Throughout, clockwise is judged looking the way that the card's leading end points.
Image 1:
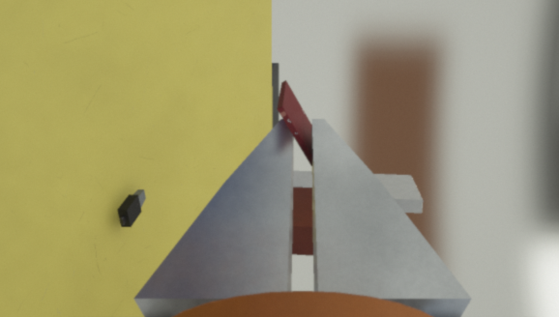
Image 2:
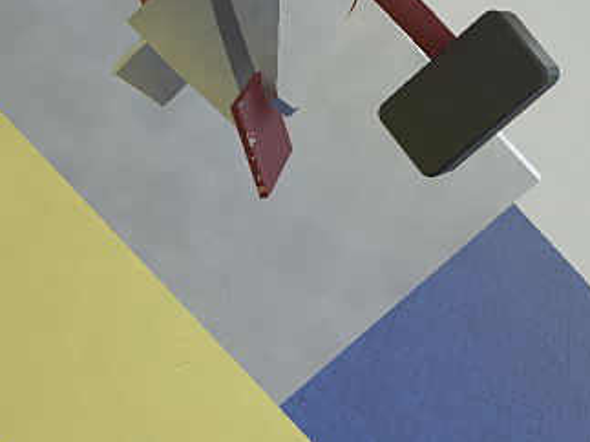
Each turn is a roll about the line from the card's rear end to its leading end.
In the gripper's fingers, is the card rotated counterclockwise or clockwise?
Counterclockwise
